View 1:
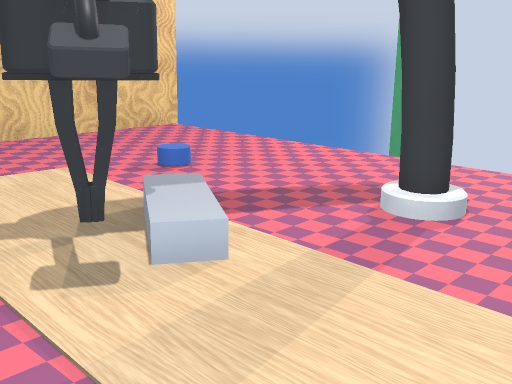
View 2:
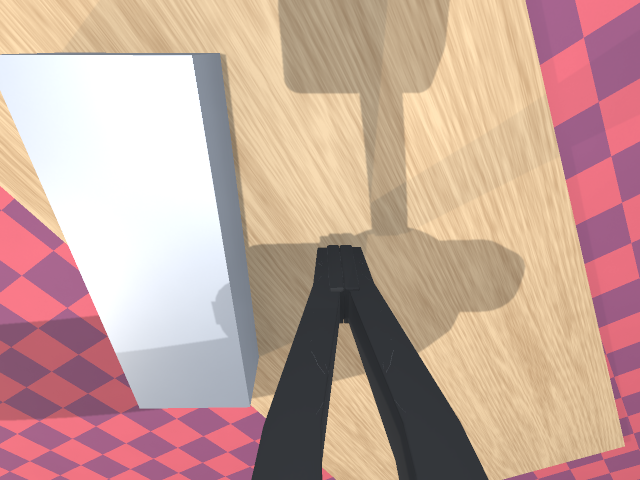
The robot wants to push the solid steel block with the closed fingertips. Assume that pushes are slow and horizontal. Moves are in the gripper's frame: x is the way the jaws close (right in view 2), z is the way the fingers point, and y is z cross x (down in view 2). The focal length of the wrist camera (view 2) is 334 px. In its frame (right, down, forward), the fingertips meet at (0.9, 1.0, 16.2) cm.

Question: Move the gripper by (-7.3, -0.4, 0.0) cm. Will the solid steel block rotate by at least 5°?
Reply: No.
